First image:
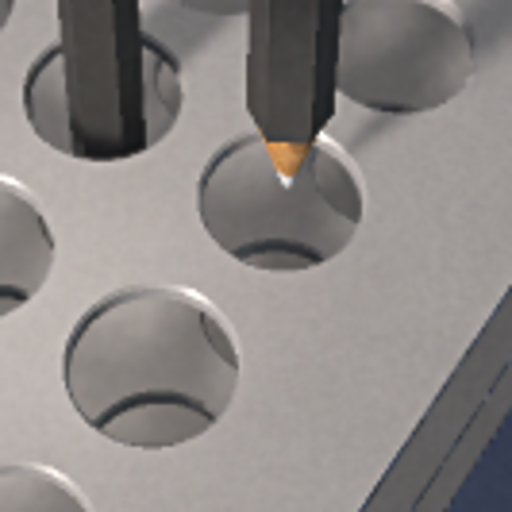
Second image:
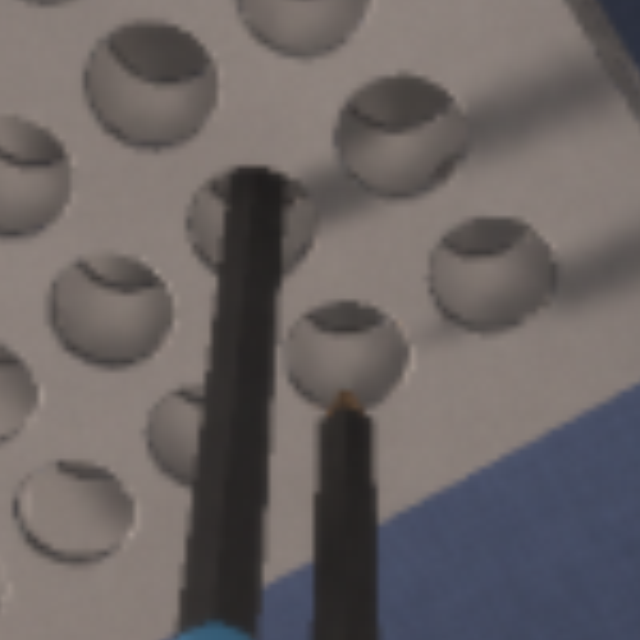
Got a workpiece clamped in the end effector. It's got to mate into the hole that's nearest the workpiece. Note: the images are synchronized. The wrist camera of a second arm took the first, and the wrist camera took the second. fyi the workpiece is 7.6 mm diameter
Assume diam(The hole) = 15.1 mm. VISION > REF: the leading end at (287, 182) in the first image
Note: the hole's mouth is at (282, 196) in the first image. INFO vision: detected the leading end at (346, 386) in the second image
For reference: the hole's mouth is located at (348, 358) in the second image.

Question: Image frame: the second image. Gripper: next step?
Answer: It's lined up and straight, so guide it straight in.
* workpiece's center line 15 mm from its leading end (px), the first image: (291, 90)
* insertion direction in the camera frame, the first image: [0.00, 0.64, 0.77]
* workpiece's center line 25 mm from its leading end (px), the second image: (346, 492)
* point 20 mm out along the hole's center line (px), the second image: (348, 438)
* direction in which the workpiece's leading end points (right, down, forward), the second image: [0.00, -0.52, 0.86]
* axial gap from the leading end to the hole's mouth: 5 mm
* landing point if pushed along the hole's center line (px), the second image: (346, 369)
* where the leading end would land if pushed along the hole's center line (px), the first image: (286, 209)
